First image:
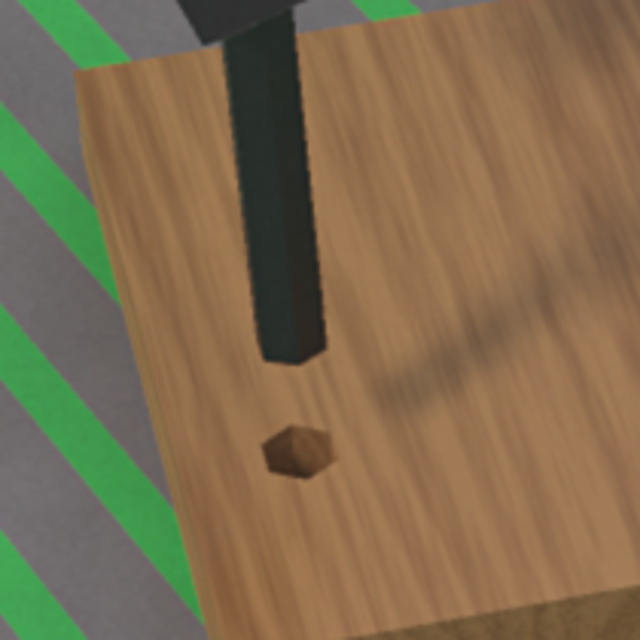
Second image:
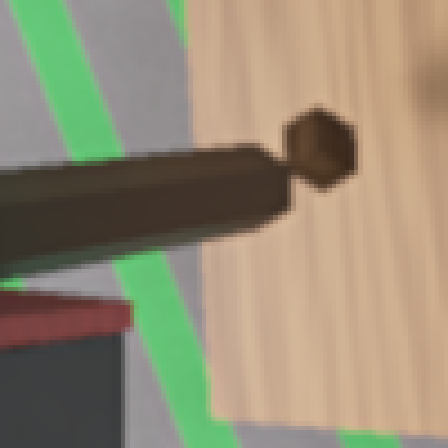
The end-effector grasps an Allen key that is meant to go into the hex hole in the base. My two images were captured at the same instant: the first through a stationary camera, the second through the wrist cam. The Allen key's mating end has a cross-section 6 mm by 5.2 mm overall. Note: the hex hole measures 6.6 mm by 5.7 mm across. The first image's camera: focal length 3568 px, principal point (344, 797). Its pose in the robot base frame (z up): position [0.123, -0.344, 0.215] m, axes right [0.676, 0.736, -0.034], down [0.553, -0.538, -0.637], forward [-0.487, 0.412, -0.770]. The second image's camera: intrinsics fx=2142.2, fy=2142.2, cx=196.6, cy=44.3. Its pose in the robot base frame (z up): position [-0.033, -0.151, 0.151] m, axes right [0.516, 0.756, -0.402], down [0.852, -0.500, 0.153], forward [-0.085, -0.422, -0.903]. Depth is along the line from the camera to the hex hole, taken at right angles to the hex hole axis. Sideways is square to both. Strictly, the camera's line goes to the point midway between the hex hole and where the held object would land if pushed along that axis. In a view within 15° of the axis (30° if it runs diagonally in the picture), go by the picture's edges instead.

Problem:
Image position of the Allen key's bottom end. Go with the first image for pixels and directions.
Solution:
(292, 348)
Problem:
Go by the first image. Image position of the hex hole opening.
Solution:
(299, 452)
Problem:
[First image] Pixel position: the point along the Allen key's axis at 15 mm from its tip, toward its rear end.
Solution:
(274, 184)
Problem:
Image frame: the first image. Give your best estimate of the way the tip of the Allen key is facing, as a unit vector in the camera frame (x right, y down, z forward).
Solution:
[0.08, 0.74, 0.67]
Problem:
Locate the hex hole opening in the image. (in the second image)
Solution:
(320, 149)
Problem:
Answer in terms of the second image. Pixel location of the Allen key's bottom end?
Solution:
(258, 186)
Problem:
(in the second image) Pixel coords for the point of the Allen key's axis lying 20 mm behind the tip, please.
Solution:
(123, 207)
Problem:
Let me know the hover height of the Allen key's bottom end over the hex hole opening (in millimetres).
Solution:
11.7
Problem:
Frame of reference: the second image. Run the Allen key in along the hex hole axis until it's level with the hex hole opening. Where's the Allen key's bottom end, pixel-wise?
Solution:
(319, 152)
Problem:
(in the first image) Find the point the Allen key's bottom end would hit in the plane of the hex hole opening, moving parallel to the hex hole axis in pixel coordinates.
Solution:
(299, 454)
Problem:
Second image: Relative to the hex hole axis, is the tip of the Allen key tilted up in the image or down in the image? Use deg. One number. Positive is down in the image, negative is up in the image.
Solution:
8
